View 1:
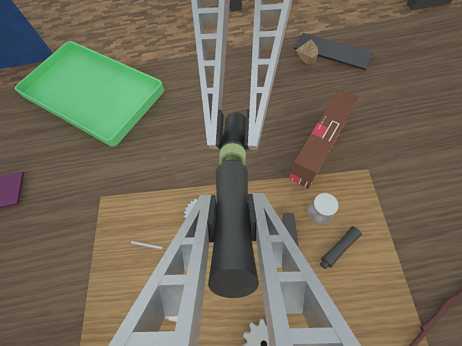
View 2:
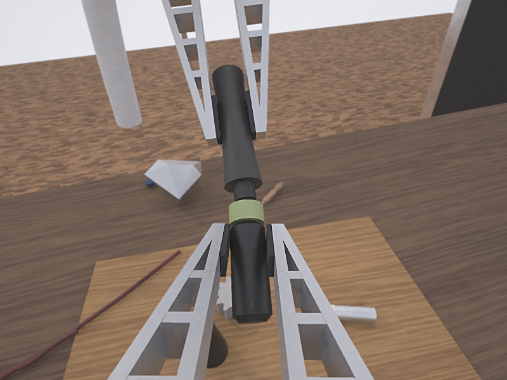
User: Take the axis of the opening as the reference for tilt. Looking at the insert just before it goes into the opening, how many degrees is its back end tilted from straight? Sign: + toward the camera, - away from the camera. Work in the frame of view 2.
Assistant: +5°
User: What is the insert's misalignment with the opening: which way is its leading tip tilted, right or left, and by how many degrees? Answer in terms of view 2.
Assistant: Right, 4 degrees
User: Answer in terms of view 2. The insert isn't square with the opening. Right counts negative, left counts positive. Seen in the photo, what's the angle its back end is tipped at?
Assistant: 4°
